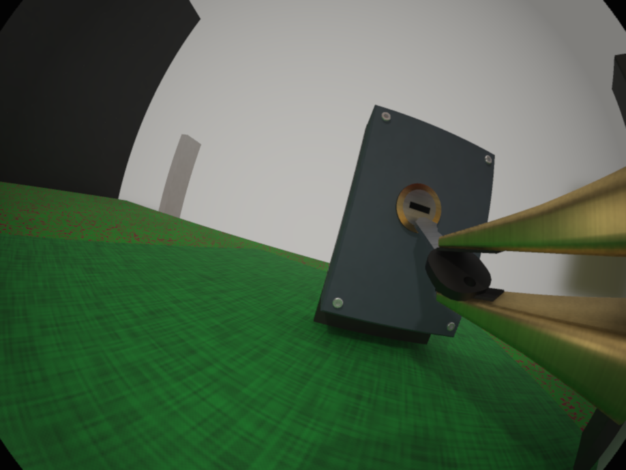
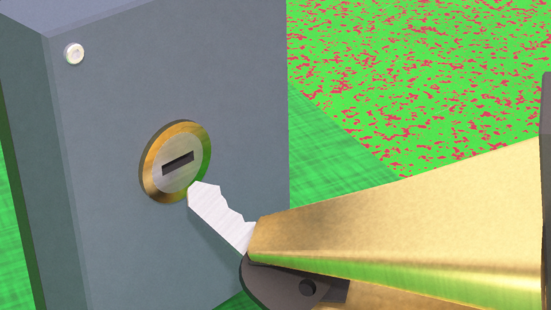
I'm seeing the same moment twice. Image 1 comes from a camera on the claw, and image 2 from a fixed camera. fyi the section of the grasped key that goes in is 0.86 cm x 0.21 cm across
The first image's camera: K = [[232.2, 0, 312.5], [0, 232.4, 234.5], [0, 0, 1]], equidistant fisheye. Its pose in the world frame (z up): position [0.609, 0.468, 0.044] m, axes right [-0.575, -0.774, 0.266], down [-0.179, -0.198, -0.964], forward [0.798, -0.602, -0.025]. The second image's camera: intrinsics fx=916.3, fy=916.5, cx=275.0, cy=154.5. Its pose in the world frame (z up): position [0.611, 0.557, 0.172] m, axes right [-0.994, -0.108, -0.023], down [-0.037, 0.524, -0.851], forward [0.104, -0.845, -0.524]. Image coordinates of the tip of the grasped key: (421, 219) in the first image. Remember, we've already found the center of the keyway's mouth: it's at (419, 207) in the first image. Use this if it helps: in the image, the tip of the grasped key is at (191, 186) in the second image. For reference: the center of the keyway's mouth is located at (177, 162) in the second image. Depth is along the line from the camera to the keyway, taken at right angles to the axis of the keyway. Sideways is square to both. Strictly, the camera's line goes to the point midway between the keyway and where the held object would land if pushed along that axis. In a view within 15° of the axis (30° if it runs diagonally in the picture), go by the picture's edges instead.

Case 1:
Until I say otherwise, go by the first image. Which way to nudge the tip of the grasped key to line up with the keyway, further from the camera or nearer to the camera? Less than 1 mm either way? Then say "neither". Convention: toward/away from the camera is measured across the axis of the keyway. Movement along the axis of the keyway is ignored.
Further
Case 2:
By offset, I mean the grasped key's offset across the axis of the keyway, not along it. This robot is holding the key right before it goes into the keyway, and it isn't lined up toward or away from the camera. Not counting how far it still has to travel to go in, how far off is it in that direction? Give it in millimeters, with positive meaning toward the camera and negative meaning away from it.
+2 mm
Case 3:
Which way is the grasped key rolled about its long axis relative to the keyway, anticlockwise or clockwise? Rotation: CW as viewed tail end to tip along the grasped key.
Anticlockwise
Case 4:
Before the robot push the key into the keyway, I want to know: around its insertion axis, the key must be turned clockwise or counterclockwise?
Clockwise
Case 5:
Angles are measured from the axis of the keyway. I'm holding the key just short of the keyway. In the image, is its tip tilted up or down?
Up
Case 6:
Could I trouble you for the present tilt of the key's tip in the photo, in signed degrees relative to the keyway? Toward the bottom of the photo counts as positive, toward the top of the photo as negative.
-34°
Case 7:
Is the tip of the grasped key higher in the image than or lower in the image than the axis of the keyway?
Lower
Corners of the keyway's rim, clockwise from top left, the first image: (410, 201), (430, 208), (429, 214), (408, 207)
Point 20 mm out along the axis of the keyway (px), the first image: (444, 201)
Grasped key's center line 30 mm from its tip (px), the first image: (460, 274)
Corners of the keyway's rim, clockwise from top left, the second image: (161, 165), (193, 150), (194, 160), (162, 176)
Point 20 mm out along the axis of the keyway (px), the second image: (238, 197)
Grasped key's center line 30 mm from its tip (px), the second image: (290, 276)
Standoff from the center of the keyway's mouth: 0.4 cm
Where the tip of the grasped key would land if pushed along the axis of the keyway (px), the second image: (181, 180)
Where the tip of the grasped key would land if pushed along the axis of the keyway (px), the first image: (418, 220)
